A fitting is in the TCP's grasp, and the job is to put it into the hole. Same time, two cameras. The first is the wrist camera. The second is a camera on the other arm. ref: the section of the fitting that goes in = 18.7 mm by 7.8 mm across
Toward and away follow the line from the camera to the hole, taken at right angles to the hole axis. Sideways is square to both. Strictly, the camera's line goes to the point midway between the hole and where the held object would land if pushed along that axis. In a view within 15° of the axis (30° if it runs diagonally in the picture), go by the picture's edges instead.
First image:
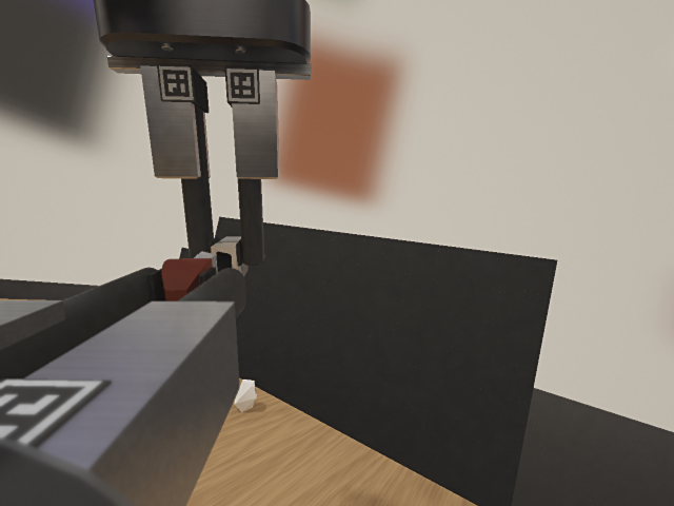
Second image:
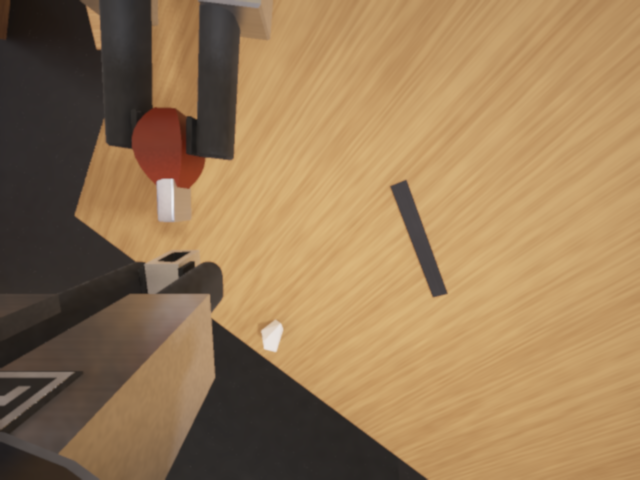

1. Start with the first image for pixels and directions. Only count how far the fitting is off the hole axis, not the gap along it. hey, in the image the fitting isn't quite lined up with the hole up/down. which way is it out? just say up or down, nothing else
up
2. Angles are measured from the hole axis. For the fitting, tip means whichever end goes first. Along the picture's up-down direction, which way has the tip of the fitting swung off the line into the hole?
Upward
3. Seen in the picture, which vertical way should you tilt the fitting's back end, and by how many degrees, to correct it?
Up, 5°
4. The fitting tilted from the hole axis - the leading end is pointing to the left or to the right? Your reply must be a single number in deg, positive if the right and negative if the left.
+2
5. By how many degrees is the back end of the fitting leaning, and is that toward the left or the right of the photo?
2°, toward the left.
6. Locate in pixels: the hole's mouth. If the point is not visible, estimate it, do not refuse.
(224,267)
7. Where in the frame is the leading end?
(210,267)
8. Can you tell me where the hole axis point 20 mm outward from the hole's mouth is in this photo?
(216,276)
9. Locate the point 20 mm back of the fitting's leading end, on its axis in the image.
(198,281)
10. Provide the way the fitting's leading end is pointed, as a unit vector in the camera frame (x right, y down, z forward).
[-0.06, -0.30, 0.95]
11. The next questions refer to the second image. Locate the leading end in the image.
(174,220)
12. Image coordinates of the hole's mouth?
(174,256)
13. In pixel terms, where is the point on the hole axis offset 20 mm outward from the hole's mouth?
(169,213)
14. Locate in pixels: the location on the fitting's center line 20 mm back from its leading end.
(173,173)
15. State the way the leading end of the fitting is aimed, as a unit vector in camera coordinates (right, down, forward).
[-0.03, 0.99, 0.14]
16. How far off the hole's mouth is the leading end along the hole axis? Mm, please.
17.1 mm
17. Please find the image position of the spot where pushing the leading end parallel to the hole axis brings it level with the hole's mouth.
(178,258)
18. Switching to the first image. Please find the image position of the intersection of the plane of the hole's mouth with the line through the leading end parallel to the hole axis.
(217,260)
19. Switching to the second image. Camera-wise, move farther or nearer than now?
Farther
